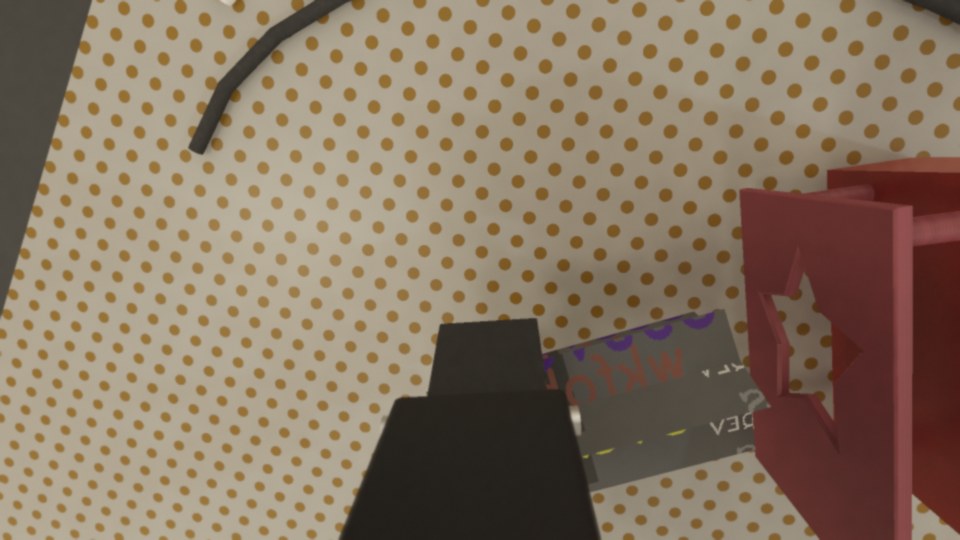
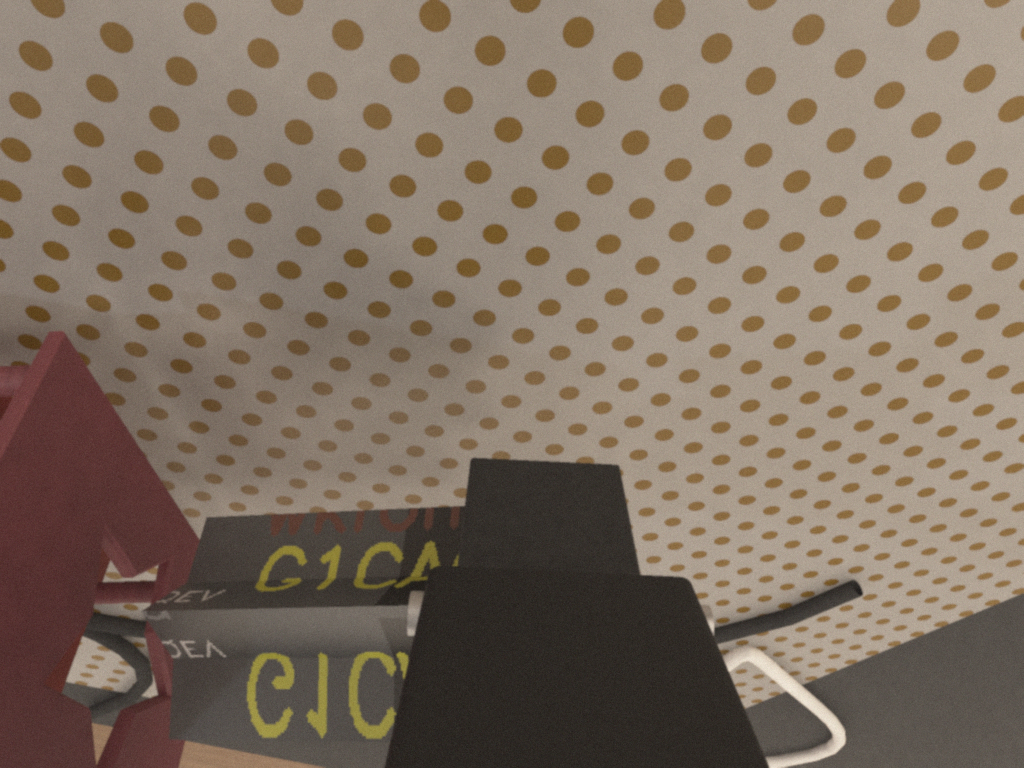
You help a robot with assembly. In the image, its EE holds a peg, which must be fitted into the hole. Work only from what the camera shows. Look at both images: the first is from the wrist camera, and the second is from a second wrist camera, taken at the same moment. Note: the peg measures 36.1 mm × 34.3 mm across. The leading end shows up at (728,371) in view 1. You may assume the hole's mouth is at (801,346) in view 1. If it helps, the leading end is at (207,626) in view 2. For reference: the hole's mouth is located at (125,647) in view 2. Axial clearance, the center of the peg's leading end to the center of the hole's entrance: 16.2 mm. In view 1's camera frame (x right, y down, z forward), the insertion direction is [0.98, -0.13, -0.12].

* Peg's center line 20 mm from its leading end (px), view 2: (314,624)
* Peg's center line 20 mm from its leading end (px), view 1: (647,393)
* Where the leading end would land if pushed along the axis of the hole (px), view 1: (799,363)
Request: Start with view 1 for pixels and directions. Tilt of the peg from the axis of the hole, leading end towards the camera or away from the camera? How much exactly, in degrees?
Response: 1° away
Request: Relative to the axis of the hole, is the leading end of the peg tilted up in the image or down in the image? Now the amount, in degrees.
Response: 9° up
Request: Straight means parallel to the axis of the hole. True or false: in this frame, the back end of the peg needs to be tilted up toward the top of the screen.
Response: True
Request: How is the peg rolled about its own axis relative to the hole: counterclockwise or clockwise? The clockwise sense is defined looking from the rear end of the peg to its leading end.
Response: Clockwise
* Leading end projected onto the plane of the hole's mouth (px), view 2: (116,629)
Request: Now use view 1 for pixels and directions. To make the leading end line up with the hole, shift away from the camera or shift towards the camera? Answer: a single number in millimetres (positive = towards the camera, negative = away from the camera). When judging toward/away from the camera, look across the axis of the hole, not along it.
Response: 3
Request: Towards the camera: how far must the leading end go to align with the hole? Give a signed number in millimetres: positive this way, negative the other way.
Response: 3
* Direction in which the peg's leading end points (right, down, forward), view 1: [0.96, -0.28, -0.07]
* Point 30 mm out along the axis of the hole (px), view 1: (669,360)
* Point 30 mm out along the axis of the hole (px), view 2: (291,643)
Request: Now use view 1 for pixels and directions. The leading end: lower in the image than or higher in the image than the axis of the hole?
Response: Lower
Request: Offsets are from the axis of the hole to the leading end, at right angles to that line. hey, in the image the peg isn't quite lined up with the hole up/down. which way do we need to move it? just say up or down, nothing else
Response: up
